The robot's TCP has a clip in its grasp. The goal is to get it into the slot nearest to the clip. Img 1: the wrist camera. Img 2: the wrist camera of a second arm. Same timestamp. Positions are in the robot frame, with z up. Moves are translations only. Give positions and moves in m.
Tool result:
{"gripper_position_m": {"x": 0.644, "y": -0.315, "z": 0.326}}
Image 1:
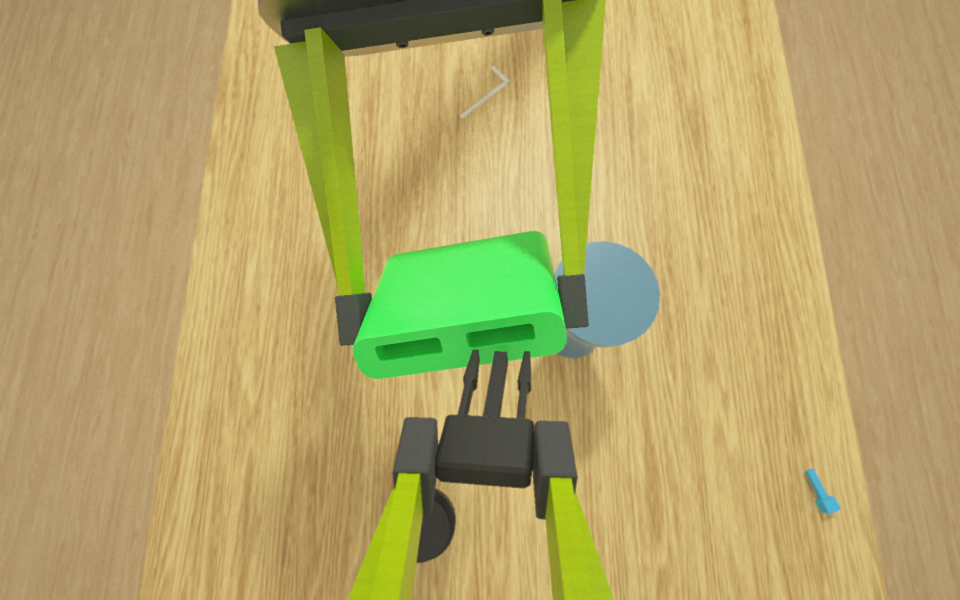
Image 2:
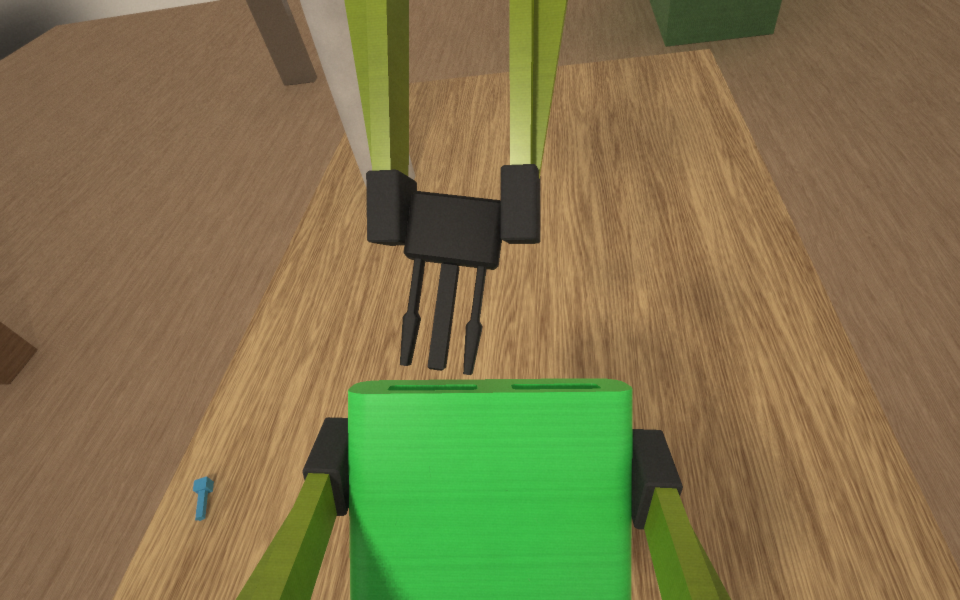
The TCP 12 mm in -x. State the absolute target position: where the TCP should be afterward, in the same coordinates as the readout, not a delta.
{"x": 0.632, "y": -0.315, "z": 0.326}
